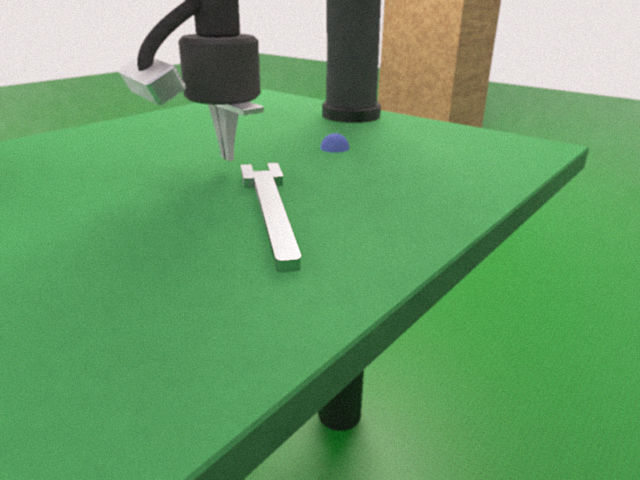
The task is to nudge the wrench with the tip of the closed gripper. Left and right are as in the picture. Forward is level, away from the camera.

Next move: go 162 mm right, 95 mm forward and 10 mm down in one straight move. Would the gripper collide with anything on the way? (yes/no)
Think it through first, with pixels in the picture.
Path of the gripper's tip: [227, 159] to [370, 144]
Height above the table: 13 mm to 3 mm
After 131 mm, a finger hits the dome at [328, 145].
Answer: yes
